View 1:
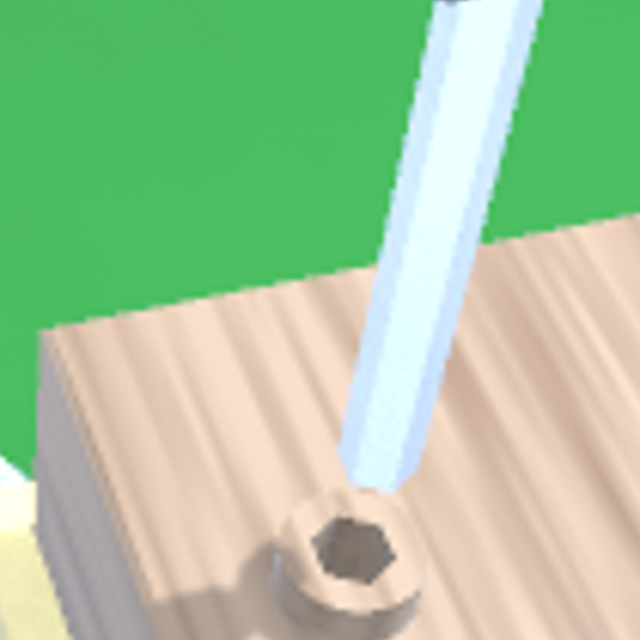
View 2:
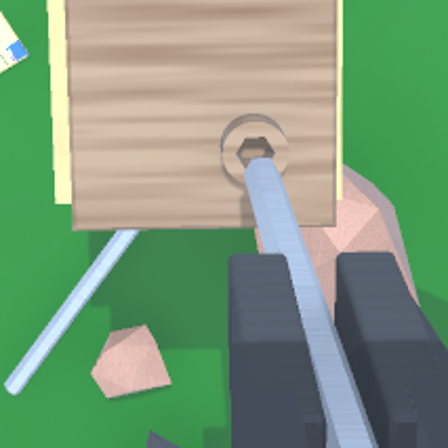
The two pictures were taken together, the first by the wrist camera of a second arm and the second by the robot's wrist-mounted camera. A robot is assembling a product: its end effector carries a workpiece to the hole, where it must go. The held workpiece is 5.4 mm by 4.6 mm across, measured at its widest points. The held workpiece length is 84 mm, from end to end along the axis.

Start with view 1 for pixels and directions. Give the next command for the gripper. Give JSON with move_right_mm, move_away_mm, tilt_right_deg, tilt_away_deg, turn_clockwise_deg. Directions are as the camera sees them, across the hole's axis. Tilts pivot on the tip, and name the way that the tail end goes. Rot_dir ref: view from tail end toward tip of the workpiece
{"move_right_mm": -0.2, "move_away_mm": -0.1, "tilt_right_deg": 0, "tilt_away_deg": 1, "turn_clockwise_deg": 0}
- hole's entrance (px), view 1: [353, 549]
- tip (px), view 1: [376, 463]
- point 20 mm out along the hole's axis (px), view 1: [395, 369]
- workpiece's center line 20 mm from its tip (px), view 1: [424, 266]
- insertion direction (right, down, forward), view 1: [0.04, 0.66, 0.75]
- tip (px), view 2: [261, 172]
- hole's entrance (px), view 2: [255, 153]
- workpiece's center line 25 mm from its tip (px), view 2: [281, 234]
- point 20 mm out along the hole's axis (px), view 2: [267, 196]
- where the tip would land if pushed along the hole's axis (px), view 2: [255, 152]
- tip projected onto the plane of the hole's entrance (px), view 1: [356, 549]
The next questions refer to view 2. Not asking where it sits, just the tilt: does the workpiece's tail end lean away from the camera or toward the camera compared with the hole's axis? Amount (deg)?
0°
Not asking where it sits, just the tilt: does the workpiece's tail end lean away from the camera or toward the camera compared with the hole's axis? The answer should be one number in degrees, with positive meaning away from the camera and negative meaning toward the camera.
0
